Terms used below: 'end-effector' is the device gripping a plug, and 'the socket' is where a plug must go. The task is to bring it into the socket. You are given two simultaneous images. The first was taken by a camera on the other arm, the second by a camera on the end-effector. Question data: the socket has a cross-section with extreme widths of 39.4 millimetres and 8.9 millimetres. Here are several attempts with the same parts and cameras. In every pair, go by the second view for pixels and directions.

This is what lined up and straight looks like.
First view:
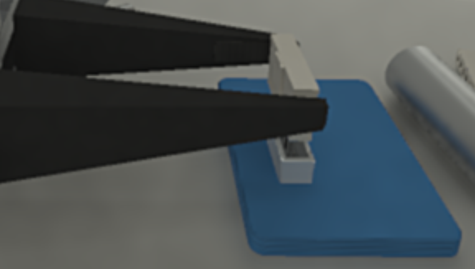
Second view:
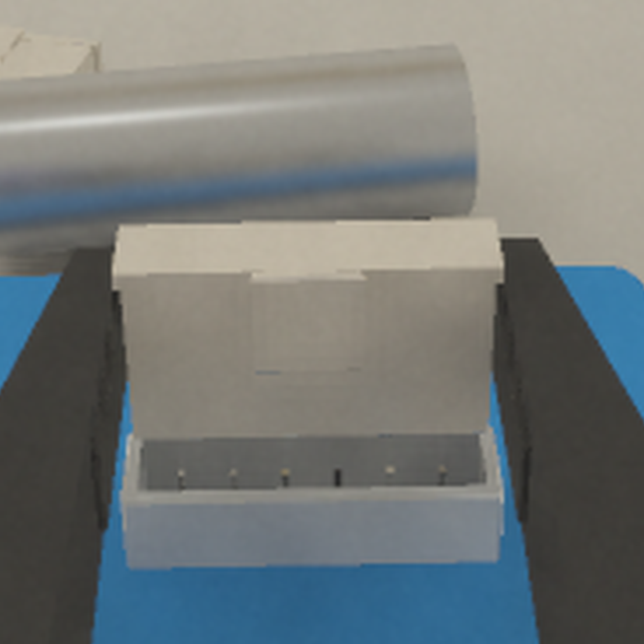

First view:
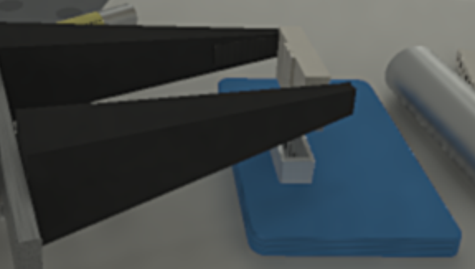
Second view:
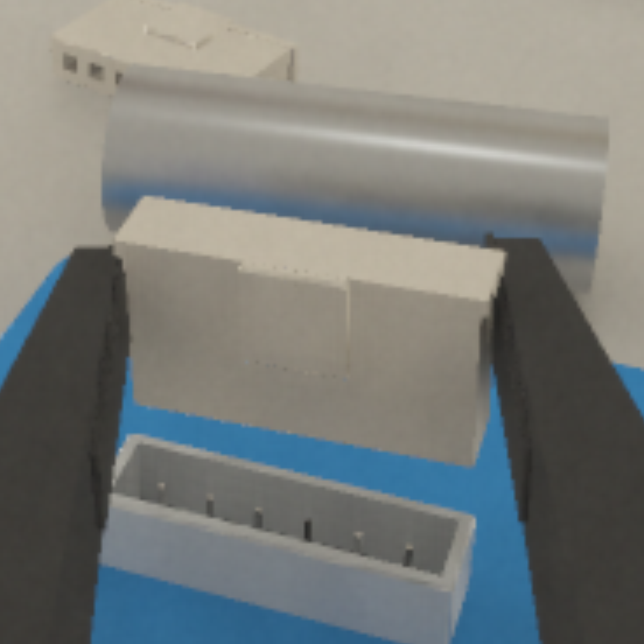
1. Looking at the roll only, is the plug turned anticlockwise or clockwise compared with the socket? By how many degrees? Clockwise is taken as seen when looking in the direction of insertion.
1° anticlockwise

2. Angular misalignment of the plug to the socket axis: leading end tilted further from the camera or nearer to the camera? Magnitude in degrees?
1° nearer

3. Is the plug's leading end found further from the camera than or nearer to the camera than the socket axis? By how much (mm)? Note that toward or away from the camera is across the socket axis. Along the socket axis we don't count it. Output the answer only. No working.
2.4 mm further

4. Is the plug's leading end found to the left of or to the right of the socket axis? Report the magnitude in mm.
2.7 mm right

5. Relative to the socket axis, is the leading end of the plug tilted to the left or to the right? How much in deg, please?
3° right
